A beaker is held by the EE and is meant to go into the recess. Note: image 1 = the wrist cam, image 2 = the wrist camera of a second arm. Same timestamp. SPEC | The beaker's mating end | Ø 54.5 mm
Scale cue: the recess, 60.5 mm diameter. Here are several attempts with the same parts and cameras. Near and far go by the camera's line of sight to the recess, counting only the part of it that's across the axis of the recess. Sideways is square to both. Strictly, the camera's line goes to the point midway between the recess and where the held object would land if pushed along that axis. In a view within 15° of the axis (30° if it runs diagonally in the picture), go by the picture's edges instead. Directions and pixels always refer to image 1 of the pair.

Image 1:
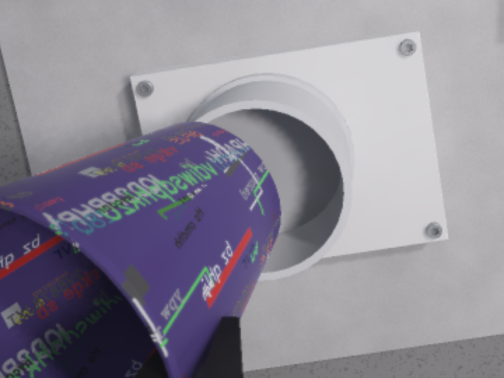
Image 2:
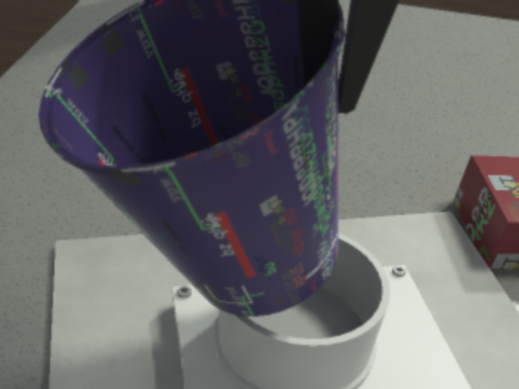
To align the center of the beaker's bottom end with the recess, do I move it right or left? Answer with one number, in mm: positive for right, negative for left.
+15
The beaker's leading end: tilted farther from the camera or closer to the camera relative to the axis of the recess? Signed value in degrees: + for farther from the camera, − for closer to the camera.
-14
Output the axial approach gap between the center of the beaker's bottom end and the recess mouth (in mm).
10

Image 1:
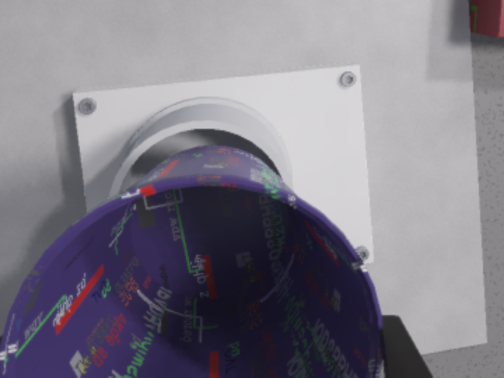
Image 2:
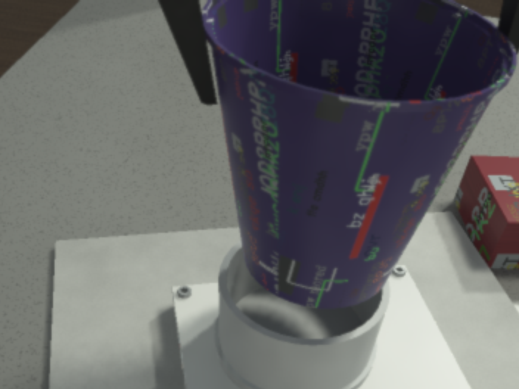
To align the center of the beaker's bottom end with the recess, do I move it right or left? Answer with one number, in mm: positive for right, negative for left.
-3
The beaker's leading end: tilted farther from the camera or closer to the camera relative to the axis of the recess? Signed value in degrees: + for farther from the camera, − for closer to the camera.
0
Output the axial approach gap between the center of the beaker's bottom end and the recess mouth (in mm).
12
